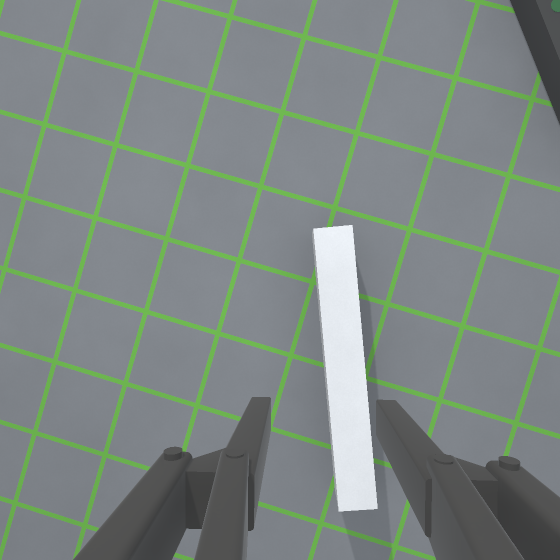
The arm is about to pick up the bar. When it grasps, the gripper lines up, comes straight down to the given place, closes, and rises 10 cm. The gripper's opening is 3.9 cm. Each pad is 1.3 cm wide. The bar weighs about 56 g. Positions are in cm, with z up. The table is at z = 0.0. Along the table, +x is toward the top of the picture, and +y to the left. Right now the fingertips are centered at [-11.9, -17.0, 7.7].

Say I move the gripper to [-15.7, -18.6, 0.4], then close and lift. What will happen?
It's held firmly, and lifts cleanly.
